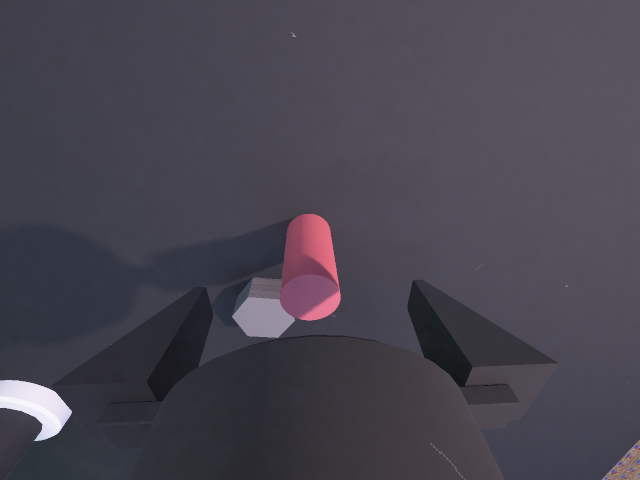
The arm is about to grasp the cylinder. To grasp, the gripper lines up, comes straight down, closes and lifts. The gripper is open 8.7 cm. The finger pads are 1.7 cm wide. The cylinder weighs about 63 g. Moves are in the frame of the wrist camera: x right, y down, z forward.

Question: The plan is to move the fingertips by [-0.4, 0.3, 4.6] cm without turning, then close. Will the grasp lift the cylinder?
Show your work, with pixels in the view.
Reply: Open fingertips: [234, 289] and [379, 284]
Their height above the table: 6.5 cm
Way in: clear.
The fingers overlap it by 1.0 cm from their tips.
Width at the pads: 3.4 cm
Once gripped, the pads press on it head-on.
Weight: about 63 g
Center of mass: [309, 260], 0.1 cm horizontally from the middle of where it's gripped
The pads can hold that.
Answer: Yes.

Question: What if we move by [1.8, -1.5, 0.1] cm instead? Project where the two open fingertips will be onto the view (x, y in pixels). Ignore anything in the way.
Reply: [250, 265] and [448, 259]

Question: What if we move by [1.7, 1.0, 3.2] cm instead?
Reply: [263, 306] and [421, 300]

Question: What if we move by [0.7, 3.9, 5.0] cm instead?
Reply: [253, 346] and [394, 340]

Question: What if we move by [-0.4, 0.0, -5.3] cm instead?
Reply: [109, 348] and [462, 334]

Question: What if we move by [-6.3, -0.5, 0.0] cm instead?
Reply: [63, 289] and [267, 283]

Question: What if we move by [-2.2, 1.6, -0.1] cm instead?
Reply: [157, 338] and [361, 330]

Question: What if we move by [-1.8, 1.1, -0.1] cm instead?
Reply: [167, 326] and [369, 319]

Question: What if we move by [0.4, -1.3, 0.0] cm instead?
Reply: [218, 269] and [418, 263]
